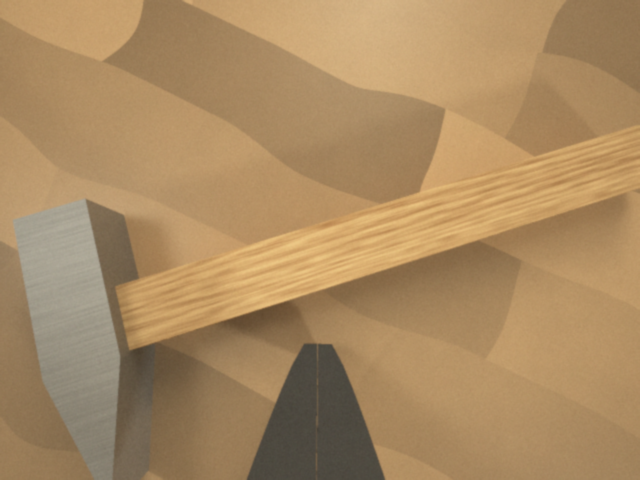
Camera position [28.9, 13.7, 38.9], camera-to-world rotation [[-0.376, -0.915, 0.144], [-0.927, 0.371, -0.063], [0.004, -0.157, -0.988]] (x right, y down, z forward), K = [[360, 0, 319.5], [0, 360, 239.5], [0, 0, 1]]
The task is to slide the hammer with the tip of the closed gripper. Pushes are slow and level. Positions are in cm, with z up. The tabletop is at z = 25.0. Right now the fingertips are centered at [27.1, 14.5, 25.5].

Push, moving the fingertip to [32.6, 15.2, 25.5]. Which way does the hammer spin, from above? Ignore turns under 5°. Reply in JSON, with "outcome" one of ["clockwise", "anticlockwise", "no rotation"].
{"outcome": "anticlockwise"}
